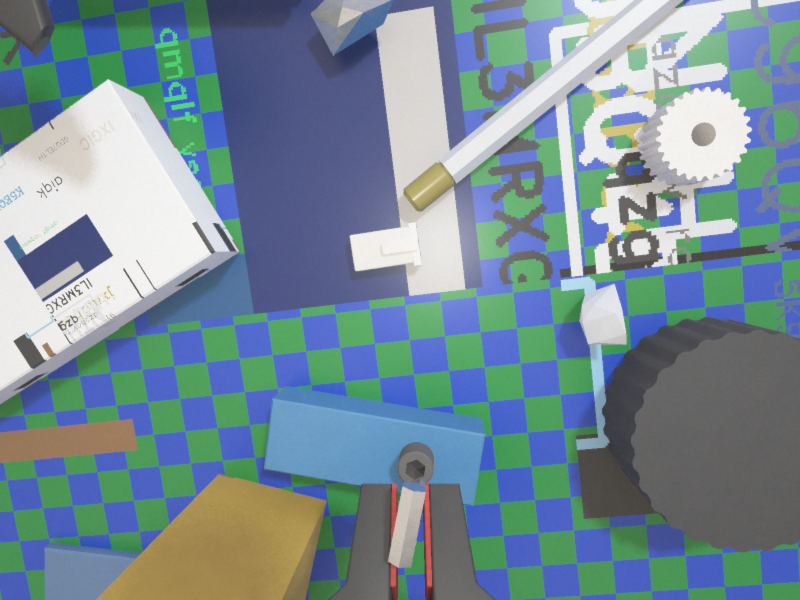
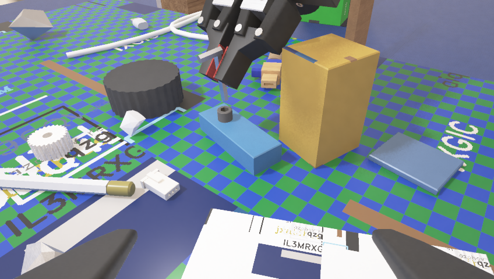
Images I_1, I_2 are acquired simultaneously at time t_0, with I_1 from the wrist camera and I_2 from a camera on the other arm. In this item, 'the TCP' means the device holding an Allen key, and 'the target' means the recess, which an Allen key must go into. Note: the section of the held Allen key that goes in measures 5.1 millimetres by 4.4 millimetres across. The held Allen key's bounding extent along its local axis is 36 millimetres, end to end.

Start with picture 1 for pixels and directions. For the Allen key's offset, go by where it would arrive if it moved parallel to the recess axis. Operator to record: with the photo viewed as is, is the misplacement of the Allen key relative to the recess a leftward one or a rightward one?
Rightward

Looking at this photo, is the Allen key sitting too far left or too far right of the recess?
It's sitting too far right.

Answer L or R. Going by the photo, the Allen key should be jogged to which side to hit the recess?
L

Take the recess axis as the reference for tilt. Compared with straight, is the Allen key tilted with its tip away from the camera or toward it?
It's tilted with its tip away from the camera.

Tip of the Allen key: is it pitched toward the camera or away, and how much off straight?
Away, 7.2°

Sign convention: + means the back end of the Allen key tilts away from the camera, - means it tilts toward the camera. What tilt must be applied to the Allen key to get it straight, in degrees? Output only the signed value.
+7.2

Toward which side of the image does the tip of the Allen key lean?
Right

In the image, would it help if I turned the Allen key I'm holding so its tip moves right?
No

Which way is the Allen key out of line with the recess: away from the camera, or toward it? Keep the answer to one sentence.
It is out of line away from the camera.

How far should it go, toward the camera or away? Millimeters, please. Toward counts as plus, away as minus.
+2 mm
